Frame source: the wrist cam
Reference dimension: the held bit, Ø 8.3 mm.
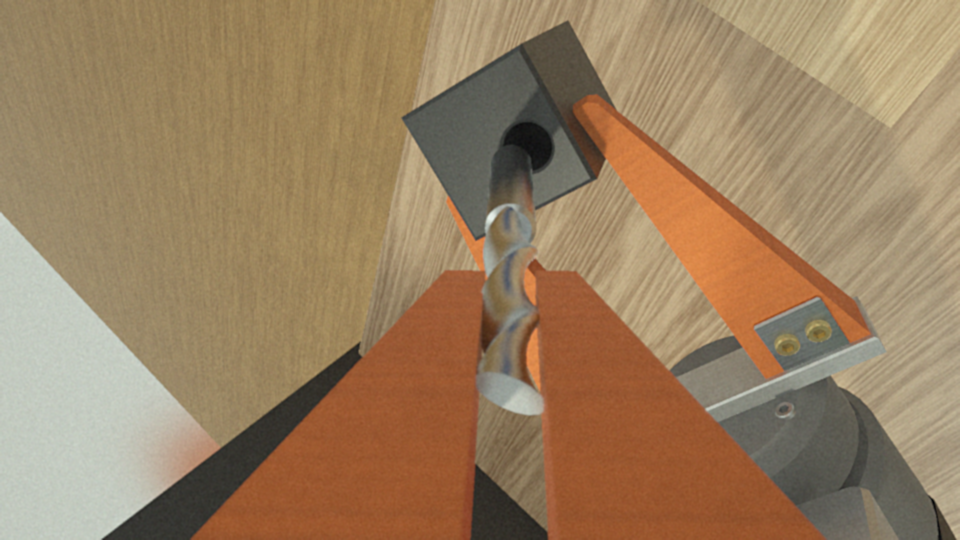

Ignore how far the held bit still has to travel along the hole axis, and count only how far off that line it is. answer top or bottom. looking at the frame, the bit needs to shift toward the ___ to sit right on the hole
top

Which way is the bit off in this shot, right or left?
It's off to the left.

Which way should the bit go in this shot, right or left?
It should go right.

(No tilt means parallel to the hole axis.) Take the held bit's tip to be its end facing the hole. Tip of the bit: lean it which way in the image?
Right

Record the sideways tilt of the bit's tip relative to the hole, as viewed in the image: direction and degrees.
Left, 12°
